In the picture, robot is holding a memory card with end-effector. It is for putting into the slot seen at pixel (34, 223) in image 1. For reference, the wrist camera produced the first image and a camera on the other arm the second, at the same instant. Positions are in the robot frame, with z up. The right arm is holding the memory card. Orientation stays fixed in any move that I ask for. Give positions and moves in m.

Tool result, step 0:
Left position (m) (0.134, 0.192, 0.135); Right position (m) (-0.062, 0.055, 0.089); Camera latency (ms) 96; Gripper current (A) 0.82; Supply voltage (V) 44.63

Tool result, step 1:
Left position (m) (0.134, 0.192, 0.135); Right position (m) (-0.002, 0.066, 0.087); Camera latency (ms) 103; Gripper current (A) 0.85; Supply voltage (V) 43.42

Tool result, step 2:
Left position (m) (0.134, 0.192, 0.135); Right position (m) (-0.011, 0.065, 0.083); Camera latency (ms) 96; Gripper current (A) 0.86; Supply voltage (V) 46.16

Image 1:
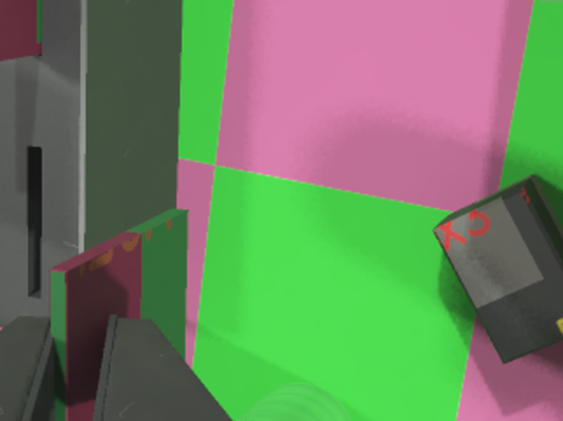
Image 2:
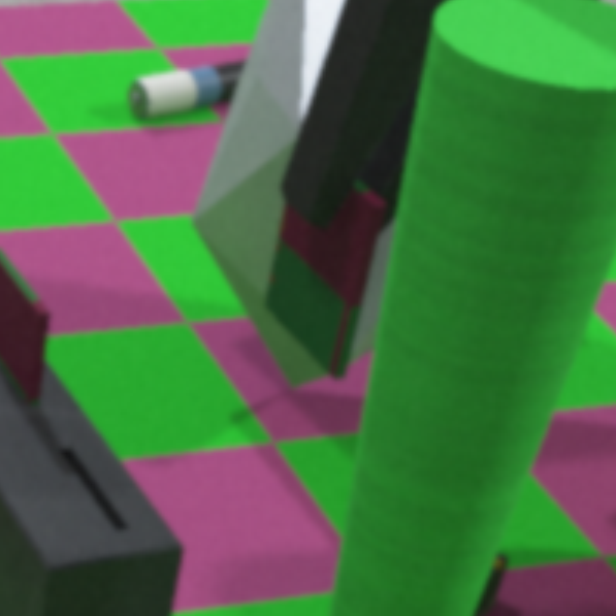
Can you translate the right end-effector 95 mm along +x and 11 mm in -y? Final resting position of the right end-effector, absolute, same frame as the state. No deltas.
(0.084, 0.054, 0.083)

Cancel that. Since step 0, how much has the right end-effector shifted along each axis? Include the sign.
(0.051, 0.010, -0.006)

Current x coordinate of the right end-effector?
-0.011

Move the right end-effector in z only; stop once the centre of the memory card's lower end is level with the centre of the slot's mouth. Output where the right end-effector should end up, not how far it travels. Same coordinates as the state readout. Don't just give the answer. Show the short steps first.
Now at (-0.011, 0.065, 0.083)
Move by (0.000, 0.000, -0.024)
x: -0.011 + 0.000 = -0.011
y: 0.065 + 0.000 = 0.065
z: 0.083 - 0.024 = 0.059
Answer: (-0.011, 0.065, 0.059)
